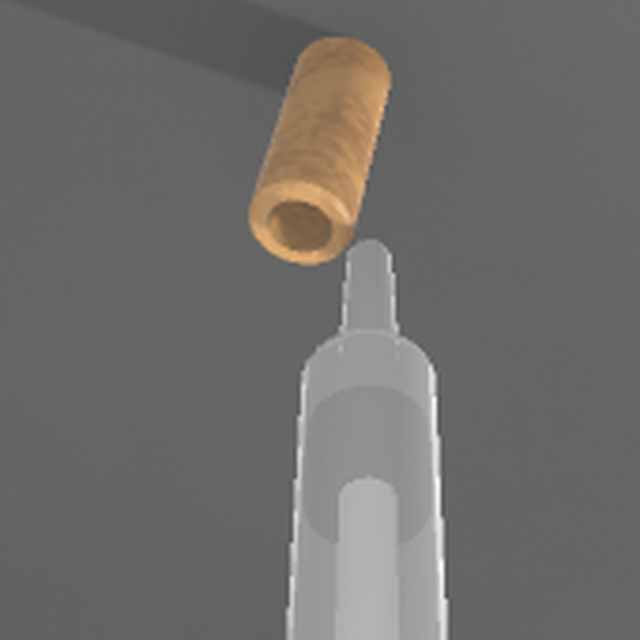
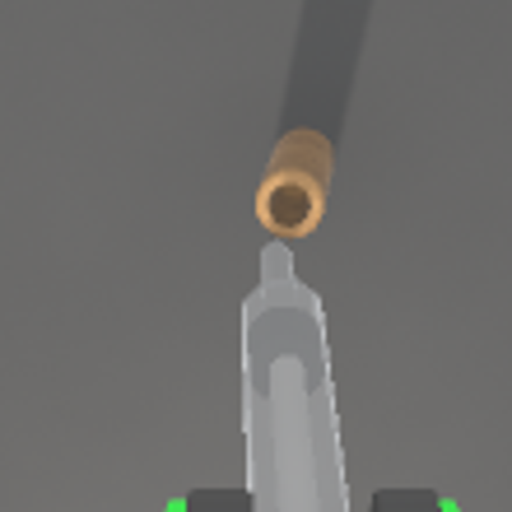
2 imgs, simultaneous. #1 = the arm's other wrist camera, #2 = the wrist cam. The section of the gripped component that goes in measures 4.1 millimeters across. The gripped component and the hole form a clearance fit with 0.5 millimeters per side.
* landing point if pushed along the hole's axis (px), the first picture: (370, 253)
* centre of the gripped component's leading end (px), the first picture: (369, 258)
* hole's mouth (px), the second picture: (289, 205)
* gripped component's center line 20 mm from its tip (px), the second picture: (283, 341)
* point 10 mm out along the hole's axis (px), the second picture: (280, 233)
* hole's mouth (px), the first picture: (299, 226)
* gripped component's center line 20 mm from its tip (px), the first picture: (368, 438)

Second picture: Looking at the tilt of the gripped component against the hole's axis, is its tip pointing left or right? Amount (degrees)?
10° left

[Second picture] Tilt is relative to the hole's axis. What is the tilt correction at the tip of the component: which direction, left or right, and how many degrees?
Right, 10°
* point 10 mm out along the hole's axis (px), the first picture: (272, 320)
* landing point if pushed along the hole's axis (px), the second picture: (276, 252)

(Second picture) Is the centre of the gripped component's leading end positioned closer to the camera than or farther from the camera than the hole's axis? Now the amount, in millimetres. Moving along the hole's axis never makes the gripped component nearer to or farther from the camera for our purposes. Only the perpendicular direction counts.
5.8 mm farther

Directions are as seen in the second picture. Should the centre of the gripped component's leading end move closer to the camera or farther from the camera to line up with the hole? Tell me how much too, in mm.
5.8 mm closer

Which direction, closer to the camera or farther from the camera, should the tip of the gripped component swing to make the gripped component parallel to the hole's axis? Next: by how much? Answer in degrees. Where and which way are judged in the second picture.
6° farther

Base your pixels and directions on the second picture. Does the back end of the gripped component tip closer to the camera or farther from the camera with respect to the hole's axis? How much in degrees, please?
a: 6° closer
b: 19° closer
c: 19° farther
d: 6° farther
d
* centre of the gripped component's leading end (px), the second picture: (276, 253)

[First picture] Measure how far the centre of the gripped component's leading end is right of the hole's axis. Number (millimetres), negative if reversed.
5.7

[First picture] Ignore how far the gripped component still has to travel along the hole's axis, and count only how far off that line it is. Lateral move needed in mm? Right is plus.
-5.7 mm
